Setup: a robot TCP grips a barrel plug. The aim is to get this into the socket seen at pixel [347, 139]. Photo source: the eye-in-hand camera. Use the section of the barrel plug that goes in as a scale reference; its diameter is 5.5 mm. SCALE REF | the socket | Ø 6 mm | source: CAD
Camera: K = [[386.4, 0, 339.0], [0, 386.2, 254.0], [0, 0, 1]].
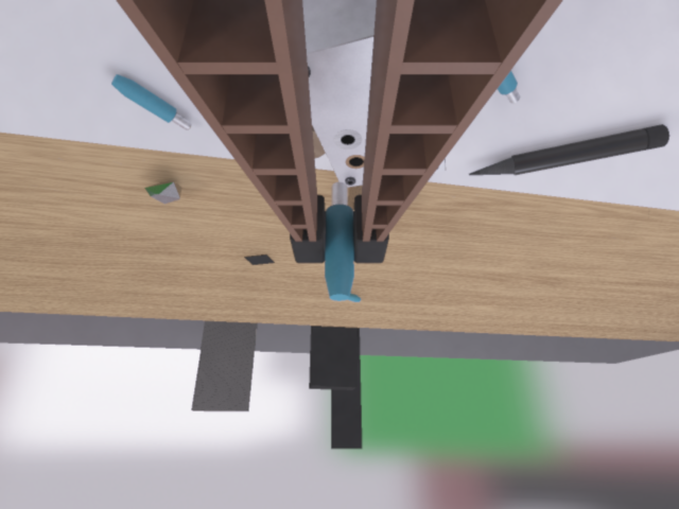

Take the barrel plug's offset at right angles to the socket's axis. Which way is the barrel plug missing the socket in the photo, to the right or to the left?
It's missing it to the left.

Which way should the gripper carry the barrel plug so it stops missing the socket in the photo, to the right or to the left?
It should carry it to the right.

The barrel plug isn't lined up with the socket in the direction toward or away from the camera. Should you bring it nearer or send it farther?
Farther

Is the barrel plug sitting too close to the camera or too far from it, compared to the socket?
Too close

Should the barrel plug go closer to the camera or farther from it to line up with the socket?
Farther
